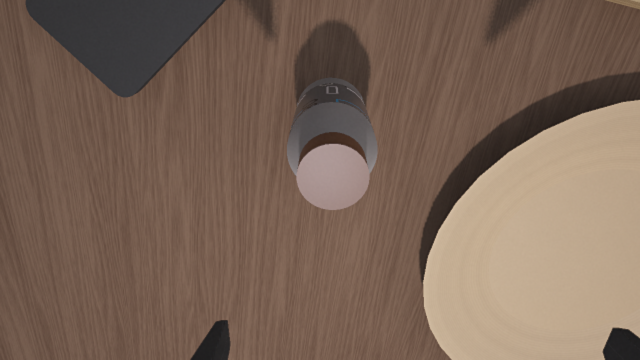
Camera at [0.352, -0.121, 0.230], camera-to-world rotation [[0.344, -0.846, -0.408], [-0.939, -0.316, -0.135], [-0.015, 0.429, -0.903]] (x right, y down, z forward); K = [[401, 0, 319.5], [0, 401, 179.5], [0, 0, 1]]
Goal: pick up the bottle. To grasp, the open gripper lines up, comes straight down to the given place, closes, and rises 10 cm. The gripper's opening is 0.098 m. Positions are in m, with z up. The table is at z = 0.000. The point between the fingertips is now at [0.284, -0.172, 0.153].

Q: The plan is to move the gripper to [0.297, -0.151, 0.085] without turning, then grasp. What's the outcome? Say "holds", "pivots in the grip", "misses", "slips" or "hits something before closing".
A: holds
